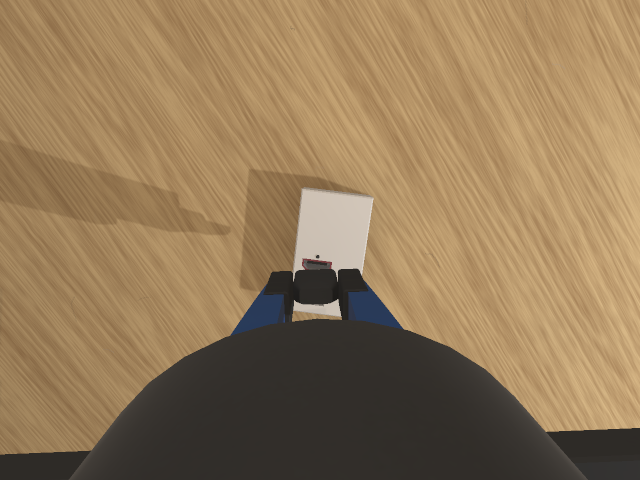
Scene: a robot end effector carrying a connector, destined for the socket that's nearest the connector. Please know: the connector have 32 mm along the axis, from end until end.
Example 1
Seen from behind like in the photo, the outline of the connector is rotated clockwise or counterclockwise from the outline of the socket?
counterclockwise
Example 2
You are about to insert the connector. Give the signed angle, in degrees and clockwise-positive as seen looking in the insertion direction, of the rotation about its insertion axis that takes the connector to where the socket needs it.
+8.5°
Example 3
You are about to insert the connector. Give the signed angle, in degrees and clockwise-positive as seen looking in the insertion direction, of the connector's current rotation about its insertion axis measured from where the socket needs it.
-8.5°
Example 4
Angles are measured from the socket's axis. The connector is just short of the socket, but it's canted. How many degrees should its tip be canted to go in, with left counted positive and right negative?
-3.5°
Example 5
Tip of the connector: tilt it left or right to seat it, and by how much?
Right by 3.5°
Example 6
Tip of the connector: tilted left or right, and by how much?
Left by 3.5°
